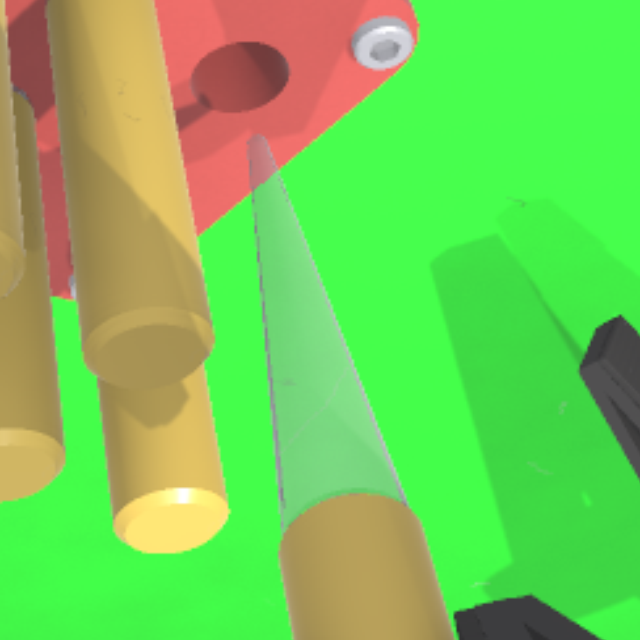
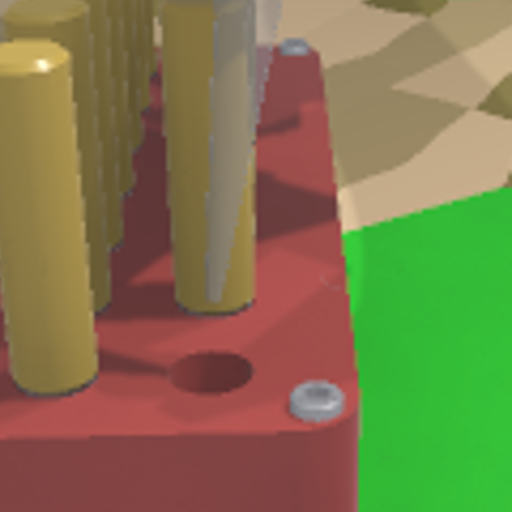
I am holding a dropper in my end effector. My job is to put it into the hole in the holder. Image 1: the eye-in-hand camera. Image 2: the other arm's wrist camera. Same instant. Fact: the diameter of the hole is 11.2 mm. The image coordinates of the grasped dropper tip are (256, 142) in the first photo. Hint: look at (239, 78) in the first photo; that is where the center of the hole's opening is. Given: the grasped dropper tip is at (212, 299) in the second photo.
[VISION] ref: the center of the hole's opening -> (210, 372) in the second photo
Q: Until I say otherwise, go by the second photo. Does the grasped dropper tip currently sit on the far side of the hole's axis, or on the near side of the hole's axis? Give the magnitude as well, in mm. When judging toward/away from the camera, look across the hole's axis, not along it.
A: 0.4 mm to the far side
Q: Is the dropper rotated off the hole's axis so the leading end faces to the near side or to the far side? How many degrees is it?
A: 10° to the near side
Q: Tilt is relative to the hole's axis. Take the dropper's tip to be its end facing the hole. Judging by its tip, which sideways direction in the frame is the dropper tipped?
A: Left
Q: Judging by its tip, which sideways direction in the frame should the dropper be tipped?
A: Right
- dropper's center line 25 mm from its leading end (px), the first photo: (292, 296)
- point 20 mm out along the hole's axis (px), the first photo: (271, 217)
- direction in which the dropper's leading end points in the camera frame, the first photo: [-0.10, -0.48, 0.87]
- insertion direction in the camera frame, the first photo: [-0.14, -0.66, 0.74]
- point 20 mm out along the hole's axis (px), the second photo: (203, 232)
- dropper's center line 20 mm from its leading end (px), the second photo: (230, 144)
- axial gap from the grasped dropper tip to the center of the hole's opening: 10.4 mm
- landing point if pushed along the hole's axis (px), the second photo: (215, 370)
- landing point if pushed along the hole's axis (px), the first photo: (240, 72)
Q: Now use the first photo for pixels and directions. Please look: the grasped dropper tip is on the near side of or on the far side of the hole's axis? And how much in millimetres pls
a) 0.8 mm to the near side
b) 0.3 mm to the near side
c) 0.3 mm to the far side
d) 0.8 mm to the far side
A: a
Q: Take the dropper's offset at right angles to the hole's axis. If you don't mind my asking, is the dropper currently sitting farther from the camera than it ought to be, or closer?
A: closer
